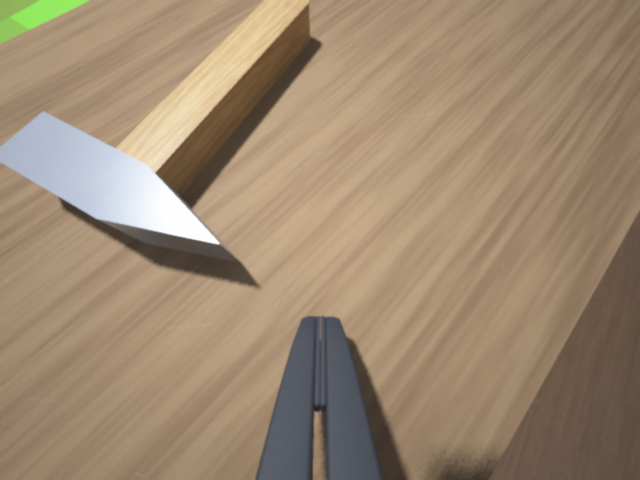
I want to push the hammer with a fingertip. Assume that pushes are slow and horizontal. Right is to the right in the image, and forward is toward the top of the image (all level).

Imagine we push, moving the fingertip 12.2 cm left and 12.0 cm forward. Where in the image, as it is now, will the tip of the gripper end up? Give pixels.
(116, 108)

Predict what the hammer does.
It slides, and turns counterclockwise by about 30° (seen from above).

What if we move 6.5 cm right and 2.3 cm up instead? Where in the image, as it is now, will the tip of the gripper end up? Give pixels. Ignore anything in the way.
(511, 316)
